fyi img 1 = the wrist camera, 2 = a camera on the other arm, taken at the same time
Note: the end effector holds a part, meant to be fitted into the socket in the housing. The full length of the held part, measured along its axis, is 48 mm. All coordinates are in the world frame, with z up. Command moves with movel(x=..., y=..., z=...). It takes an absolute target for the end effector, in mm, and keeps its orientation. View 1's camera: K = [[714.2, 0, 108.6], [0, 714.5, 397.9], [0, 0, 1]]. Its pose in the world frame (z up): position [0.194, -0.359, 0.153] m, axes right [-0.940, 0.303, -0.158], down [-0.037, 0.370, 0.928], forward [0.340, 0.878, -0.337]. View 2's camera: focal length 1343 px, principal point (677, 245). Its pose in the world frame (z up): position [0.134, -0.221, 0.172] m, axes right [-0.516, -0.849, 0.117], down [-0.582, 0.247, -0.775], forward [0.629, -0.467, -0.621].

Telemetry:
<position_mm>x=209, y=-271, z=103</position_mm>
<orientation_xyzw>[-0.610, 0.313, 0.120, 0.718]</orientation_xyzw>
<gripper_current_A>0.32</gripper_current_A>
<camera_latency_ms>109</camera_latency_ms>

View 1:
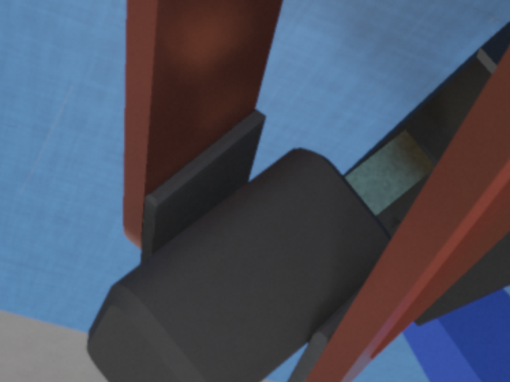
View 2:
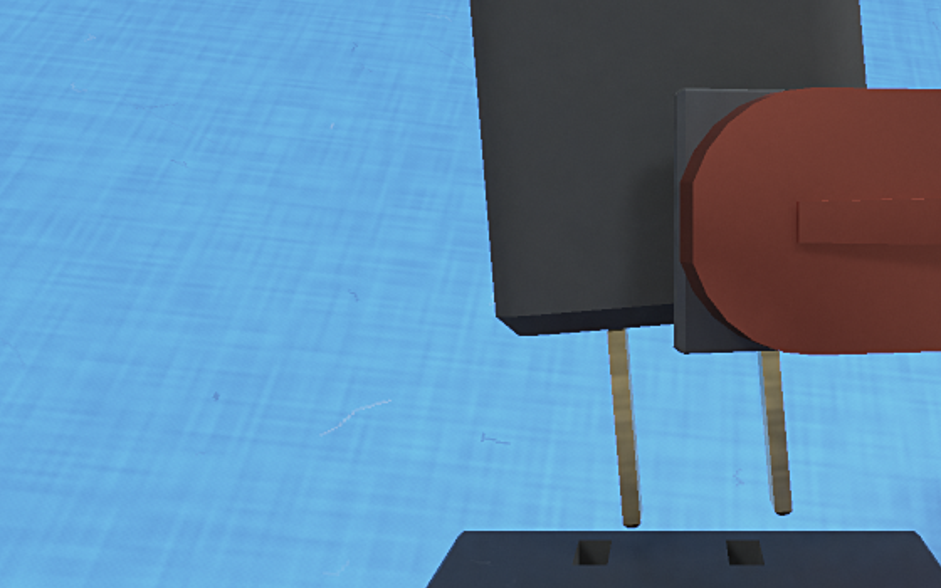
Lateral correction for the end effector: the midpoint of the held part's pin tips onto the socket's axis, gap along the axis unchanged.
movel(x=209, y=-267, z=104)
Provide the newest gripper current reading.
0.32 A
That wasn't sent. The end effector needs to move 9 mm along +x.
movel(x=218, y=-271, z=103)
